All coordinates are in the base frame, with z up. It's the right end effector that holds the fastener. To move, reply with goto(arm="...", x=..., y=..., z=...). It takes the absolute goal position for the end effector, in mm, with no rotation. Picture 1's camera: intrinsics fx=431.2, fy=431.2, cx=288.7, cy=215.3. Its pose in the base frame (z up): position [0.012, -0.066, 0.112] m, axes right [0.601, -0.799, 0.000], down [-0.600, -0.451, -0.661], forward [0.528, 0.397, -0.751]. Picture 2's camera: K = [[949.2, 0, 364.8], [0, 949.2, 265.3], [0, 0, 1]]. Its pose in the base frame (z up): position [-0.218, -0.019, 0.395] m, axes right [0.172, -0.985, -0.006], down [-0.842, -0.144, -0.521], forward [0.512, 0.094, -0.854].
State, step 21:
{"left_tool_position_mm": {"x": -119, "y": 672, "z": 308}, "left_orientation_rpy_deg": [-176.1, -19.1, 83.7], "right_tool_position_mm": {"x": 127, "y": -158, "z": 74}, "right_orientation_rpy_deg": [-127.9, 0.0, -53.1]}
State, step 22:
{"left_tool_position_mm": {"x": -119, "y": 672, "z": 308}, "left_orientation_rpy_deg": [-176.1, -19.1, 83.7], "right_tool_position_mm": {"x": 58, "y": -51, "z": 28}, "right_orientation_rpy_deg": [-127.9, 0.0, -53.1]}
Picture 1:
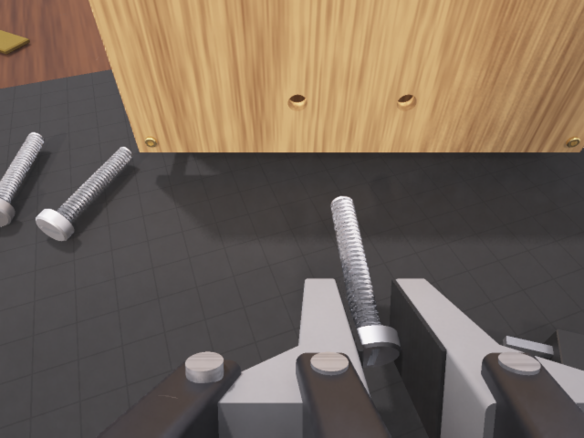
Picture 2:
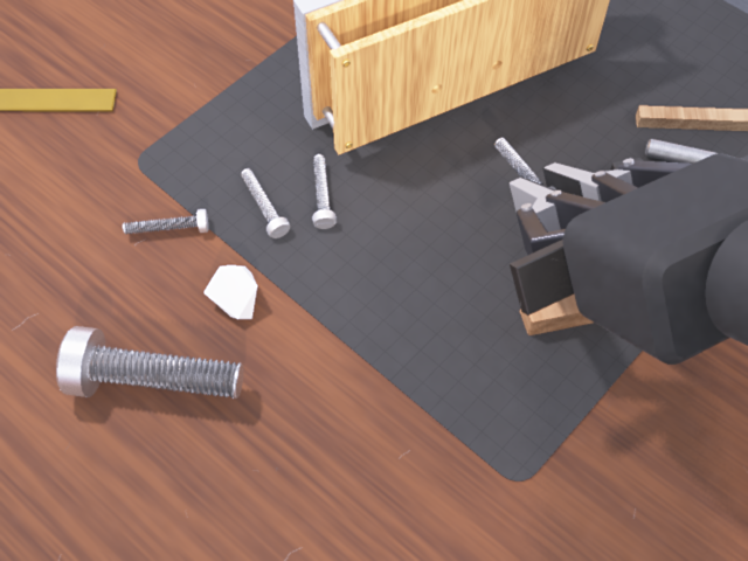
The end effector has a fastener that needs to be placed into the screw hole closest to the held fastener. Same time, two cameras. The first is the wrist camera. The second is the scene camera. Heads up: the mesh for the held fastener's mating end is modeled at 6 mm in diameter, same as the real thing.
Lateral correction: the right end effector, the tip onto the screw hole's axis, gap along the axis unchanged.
goto(arm="right", x=52, y=-42, z=29)
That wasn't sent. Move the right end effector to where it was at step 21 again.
goto(arm="right", x=127, y=-158, z=74)
